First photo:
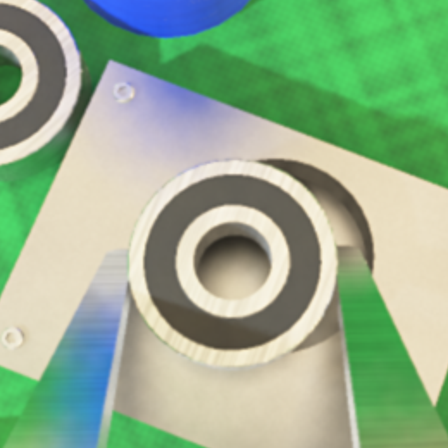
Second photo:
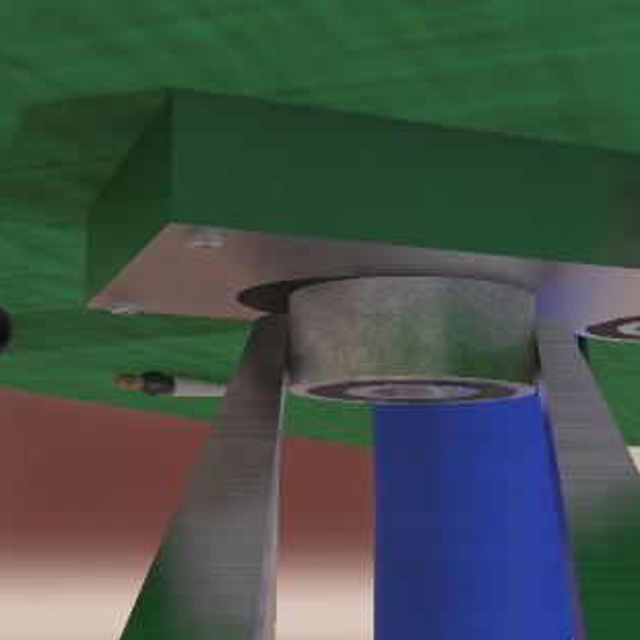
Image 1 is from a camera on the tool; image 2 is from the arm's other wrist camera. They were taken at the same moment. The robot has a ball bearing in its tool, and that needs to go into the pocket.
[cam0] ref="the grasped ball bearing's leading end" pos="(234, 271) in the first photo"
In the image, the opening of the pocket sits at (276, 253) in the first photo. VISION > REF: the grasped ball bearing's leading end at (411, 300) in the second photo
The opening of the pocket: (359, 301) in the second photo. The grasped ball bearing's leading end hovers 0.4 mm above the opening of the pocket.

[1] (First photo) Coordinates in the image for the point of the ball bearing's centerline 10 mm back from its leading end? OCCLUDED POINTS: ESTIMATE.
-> (233, 264)

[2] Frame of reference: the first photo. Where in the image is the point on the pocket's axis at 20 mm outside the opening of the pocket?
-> (278, 236)

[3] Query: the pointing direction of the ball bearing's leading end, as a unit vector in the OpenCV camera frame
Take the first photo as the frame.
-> [-0.05, 0.23, 0.97]

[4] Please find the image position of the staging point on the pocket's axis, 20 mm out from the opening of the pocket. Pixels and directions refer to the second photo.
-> (358, 426)

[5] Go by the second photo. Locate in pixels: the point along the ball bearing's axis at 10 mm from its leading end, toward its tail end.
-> (411, 363)

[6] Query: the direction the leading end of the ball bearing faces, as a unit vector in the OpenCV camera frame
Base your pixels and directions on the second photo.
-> [0.01, -0.99, 0.12]

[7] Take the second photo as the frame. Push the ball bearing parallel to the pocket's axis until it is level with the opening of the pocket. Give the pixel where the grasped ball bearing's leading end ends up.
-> (411, 297)

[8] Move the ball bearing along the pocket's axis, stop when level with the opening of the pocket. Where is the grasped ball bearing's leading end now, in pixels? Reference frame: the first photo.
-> (234, 271)

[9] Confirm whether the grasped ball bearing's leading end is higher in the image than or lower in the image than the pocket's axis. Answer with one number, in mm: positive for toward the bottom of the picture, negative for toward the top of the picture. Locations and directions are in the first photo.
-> 3.6

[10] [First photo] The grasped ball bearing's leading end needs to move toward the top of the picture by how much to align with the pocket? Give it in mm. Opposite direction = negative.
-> 3.6
